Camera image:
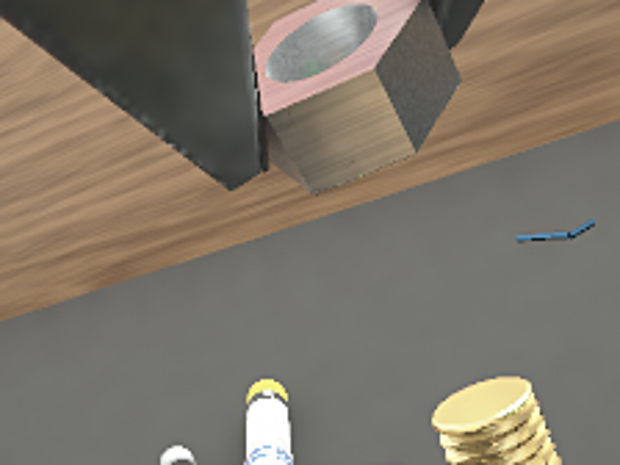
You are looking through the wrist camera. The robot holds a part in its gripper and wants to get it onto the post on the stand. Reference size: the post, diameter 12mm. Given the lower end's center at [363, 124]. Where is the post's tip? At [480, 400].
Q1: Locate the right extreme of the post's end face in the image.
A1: [529, 382]

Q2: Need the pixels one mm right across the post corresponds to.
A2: 9.1

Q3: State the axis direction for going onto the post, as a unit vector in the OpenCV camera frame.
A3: [0.38, 0.88, 0.29]

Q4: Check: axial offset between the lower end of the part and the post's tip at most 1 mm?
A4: No

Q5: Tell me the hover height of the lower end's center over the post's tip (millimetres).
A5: 32.1 mm

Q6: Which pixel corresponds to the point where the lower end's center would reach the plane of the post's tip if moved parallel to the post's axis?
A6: [468, 391]

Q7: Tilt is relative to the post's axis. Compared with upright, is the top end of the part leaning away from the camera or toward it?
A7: toward

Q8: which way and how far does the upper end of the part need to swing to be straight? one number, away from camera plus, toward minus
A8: +24°

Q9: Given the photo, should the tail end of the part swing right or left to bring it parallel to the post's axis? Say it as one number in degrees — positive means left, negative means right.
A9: -6

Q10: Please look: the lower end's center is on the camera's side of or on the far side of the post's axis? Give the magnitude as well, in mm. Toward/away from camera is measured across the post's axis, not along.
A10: Far side, 4.0 mm

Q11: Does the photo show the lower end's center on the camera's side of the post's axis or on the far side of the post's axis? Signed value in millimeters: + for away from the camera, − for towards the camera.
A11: 4.0

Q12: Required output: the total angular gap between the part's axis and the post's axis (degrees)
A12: 25°
